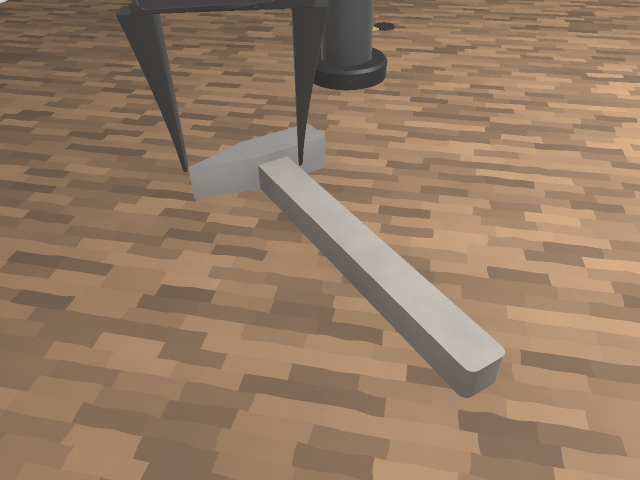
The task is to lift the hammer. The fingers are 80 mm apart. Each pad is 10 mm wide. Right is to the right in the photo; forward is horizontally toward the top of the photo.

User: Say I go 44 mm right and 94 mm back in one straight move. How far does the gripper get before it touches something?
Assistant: All the way
